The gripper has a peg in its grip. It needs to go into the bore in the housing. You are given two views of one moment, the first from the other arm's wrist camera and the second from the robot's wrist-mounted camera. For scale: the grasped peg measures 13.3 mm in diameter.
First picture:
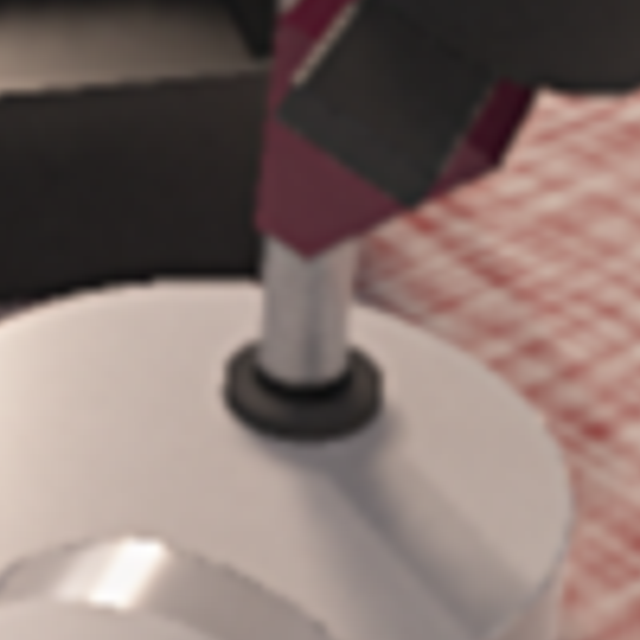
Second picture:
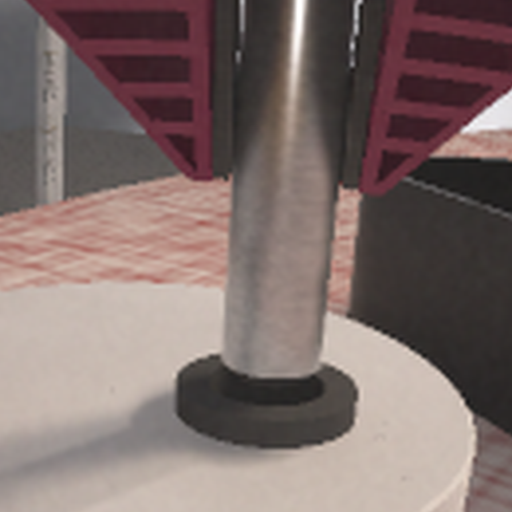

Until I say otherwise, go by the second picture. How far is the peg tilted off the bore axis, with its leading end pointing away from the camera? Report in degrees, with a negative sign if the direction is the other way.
0
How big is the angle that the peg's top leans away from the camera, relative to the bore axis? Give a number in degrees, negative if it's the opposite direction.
0
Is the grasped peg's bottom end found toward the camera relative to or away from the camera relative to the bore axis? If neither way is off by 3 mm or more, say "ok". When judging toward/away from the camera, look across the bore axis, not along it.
ok
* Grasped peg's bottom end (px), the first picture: (301, 368)
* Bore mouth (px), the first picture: (303, 376)
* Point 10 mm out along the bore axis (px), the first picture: (306, 321)
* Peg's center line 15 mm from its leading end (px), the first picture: (307, 285)
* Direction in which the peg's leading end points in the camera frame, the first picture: [0.01, 0.84, 0.54]
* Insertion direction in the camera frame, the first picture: [0.01, 0.84, 0.54]
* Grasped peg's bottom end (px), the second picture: (270, 373)
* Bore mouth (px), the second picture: (267, 382)
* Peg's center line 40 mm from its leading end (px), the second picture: (294, 75)
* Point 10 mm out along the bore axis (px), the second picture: (272, 312)
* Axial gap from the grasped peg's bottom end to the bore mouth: 1.2 mm
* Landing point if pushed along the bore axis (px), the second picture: (269, 381)
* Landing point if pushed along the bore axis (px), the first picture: (301, 374)
